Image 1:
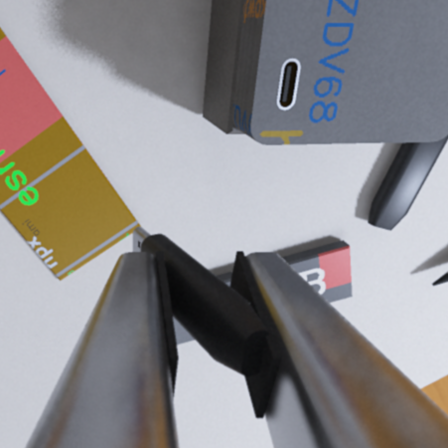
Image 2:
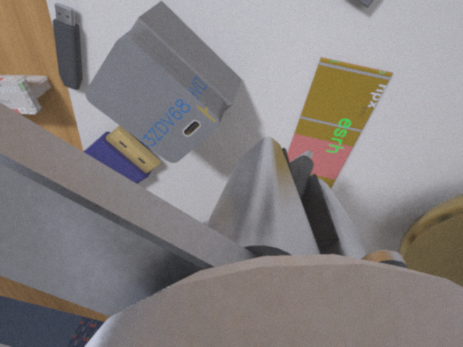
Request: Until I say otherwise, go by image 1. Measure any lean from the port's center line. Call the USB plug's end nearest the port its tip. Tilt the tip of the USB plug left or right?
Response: Right

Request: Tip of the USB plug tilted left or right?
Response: Left

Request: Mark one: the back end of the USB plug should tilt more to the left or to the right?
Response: left

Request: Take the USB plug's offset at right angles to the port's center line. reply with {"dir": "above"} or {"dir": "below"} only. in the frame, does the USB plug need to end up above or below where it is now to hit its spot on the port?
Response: {"dir": "above"}

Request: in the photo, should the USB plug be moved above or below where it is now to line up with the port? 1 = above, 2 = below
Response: 1

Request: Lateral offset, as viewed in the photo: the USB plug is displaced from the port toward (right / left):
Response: Left
